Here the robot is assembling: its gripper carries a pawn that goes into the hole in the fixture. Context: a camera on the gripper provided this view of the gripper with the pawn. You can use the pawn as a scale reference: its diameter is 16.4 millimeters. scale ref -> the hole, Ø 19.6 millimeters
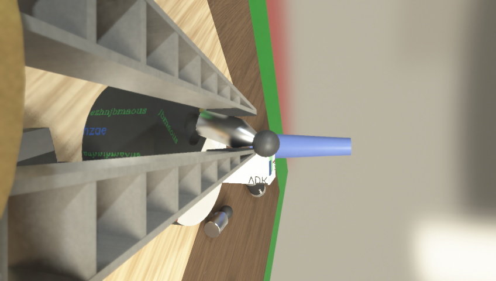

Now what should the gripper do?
Tilt the pawn's tail end 19° toward the top of the picture and 3° further from the camera, pivoting on its leading end. Move the pawn 4.0 mm toward the bottom of the picture and 1.9 mm nearer to the camera. Then slide it straight in.
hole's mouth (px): (193, 128)
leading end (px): (203, 121)
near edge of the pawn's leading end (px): (197, 121)
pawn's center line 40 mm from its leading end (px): (268, 144)
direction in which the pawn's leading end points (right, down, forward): [-0.90, -0.32, 0.30]
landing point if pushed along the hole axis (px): (194, 121)
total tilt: 19°
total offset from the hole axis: 4.4 mm
